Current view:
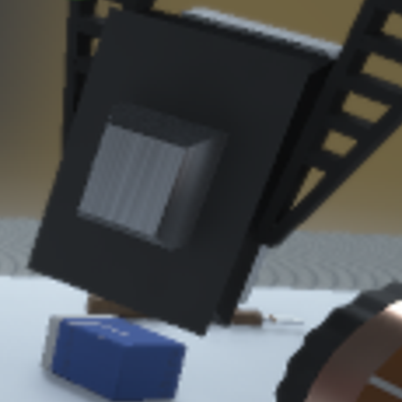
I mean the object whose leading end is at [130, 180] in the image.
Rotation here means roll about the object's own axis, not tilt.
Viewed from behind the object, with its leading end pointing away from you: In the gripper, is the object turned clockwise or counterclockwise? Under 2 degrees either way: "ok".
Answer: Clockwise

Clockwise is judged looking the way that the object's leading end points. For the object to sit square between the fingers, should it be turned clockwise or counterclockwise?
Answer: Counterclockwise
